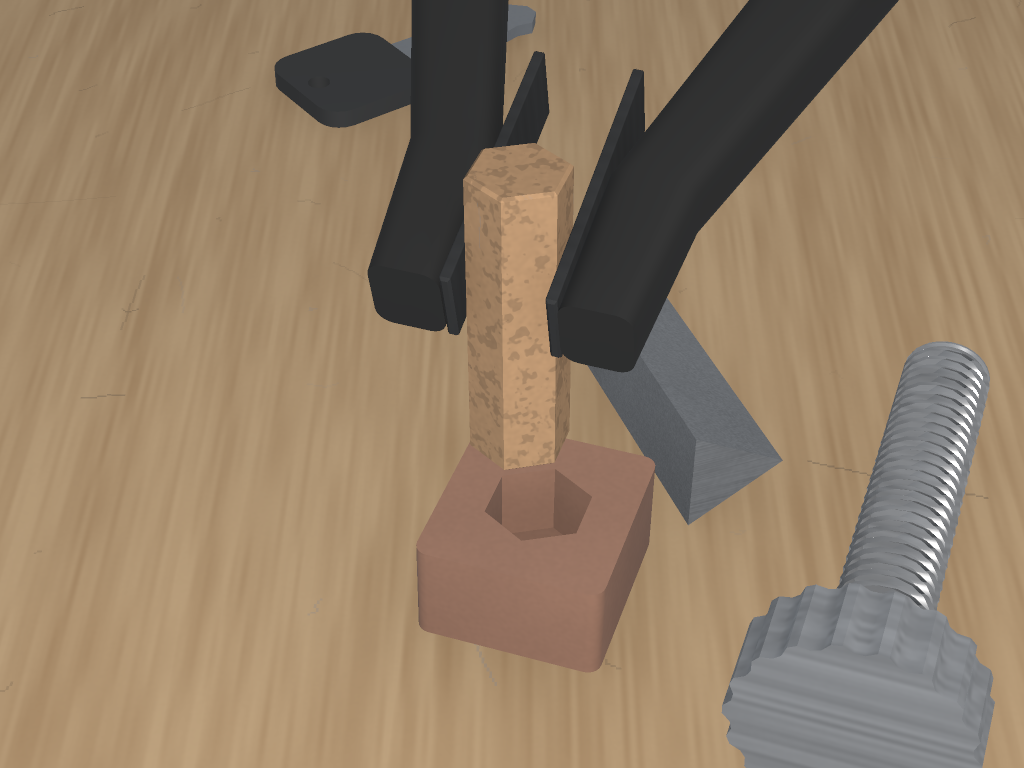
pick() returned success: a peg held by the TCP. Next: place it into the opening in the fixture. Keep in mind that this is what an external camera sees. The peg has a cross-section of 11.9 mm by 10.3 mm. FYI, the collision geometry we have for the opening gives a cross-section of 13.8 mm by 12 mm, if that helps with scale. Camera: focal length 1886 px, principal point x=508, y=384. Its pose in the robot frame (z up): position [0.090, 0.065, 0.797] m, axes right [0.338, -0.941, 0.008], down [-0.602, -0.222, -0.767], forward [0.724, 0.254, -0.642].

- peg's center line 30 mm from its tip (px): x=519, y=229
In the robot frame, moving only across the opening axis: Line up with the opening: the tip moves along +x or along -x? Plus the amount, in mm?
+x, 7 mm
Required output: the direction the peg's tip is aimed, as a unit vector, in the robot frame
[0.00, -0.02, -1.00]
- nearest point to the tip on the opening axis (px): x=541, y=405
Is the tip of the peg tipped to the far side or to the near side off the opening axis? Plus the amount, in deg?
near side, 0.5°
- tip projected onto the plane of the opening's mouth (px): x=518, y=538
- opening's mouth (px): x=538, y=504
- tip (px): x=520, y=439
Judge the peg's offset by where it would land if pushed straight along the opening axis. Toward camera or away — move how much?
6 mm away from the camera.
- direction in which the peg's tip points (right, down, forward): [0.01, 0.77, 0.63]
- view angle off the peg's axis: 48.9°
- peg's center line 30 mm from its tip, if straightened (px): x=523, y=230
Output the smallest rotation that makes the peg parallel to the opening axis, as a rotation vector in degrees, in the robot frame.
[1, 0, 0]
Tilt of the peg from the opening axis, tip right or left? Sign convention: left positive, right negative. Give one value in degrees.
-0.9
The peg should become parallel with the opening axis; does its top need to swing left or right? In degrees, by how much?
right, 0.9°
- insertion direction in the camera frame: [-0.01, 0.77, 0.64]
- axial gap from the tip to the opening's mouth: 16 mm
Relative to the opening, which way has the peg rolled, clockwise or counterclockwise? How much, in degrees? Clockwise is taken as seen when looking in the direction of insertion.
counterclockwise, 0.3°
